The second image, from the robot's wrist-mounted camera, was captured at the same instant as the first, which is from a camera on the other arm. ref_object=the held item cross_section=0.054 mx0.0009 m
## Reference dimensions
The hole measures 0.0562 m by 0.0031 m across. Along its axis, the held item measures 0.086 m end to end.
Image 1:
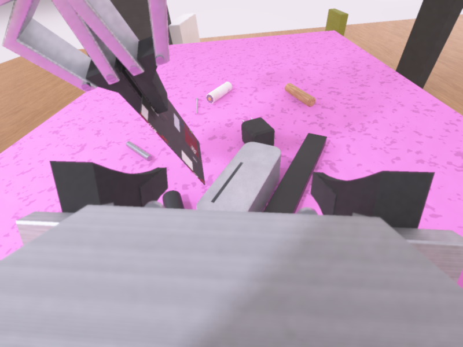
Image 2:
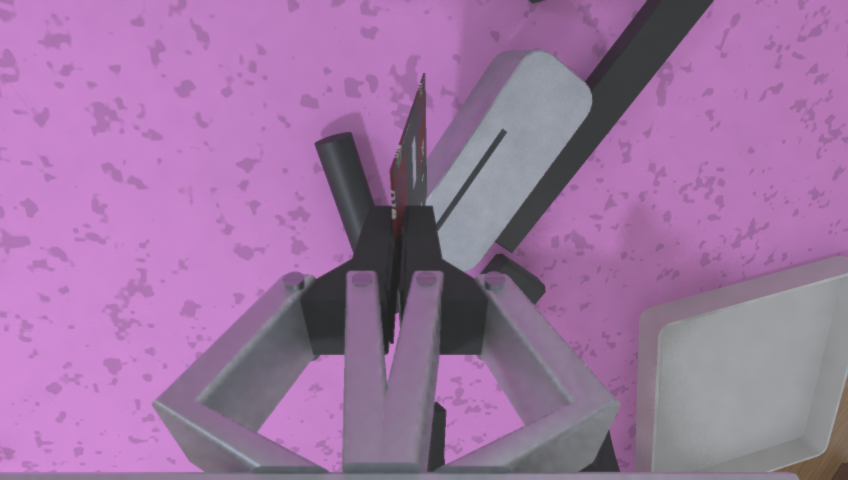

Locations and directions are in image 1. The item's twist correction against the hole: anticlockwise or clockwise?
The twist correction is clockwise.
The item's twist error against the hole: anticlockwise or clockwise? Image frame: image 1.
The twist error is anticlockwise.
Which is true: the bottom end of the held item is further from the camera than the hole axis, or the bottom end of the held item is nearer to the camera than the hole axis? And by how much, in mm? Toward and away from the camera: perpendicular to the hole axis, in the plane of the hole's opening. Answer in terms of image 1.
23 mm further
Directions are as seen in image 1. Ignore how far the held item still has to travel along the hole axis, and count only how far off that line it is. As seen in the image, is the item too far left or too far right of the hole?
Too far left
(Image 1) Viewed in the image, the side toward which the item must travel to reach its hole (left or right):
Right
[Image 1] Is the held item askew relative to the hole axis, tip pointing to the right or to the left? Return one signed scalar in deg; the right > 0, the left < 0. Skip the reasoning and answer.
17
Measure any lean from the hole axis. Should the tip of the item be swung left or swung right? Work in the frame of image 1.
It should be swung left.
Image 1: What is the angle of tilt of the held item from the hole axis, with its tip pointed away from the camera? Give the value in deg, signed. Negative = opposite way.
12
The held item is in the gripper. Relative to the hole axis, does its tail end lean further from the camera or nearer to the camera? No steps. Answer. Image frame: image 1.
nearer
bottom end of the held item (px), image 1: [201, 162]
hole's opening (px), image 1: [228, 180]
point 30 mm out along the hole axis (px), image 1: [224, 154]
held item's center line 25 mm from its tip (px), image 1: [189, 146]
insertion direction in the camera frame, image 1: [0.09, 0.74, 0.67]
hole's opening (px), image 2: [469, 181]
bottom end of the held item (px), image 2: [425, 138]
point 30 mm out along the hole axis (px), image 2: [490, 200]
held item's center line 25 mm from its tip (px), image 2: [419, 164]
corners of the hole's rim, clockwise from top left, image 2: [502, 128], [507, 131], [438, 231], [432, 228]
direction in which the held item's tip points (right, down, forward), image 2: [0.09, -0.57, 0.82]
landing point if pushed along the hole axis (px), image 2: [421, 135]
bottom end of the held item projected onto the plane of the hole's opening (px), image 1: [203, 168]
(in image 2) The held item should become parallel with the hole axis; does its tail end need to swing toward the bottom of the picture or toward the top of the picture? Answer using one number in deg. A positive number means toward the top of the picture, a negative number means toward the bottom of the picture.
12
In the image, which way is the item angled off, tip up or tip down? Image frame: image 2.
Tip up
